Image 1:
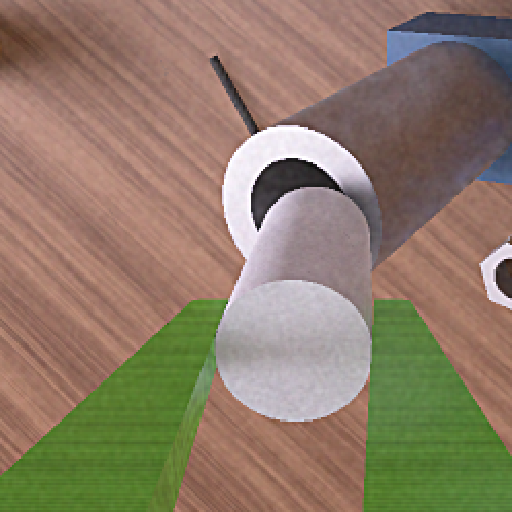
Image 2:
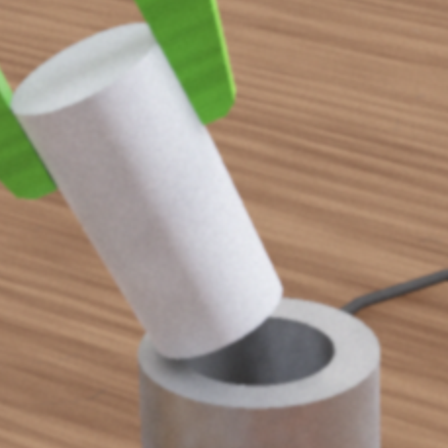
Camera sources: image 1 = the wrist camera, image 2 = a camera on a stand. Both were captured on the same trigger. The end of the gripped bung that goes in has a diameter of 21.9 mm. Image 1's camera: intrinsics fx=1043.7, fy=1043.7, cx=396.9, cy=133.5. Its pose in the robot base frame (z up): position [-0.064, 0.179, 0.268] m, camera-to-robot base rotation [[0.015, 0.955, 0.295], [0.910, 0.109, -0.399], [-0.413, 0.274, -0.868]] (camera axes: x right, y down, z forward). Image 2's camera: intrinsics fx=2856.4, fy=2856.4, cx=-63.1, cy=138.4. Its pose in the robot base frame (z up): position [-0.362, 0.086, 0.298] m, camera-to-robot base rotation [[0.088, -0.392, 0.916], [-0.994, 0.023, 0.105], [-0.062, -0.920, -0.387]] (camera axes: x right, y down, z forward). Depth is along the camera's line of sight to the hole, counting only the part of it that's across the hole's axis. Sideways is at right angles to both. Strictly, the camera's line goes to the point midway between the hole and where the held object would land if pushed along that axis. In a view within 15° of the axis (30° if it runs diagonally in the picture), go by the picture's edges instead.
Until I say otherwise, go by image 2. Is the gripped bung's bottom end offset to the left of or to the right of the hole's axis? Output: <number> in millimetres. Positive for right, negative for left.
-6
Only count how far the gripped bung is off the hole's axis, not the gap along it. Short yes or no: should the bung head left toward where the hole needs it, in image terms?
No
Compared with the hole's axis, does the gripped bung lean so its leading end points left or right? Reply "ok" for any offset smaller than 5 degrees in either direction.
Right
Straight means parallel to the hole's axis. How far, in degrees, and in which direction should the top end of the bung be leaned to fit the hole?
24° to the right
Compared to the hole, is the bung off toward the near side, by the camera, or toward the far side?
Toward the far side, 2 mm.
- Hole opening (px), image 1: (300, 213)
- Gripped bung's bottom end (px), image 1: (315, 237)
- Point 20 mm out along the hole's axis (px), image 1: (243, 252)
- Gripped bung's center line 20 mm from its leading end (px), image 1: (306, 284)
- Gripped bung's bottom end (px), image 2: (218, 316)
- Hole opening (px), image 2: (258, 350)
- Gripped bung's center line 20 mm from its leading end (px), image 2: (156, 203)
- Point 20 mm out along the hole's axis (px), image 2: (255, 224)
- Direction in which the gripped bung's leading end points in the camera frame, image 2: [0.47, 0.83, 0.31]
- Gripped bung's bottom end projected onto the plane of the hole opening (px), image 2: (218, 343)
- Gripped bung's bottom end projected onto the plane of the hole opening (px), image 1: (326, 229)
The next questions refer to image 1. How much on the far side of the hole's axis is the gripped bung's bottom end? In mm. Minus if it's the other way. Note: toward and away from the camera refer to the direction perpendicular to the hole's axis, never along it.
-3
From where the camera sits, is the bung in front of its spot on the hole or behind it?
in front
